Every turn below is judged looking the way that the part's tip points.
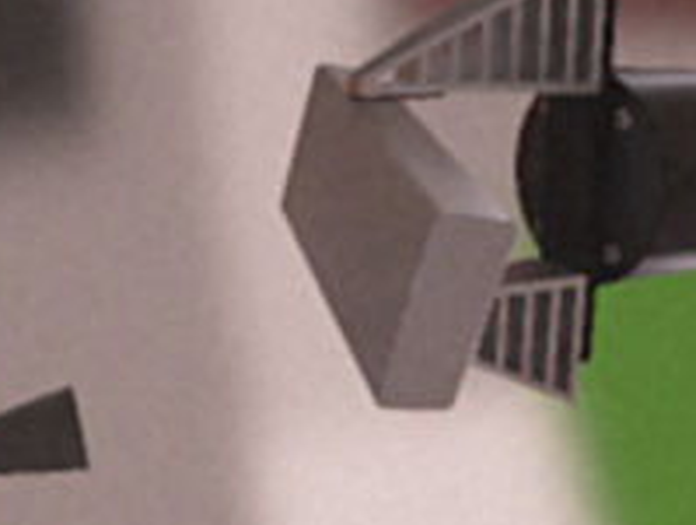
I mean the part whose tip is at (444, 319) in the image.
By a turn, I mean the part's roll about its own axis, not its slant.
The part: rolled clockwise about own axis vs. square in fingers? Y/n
no
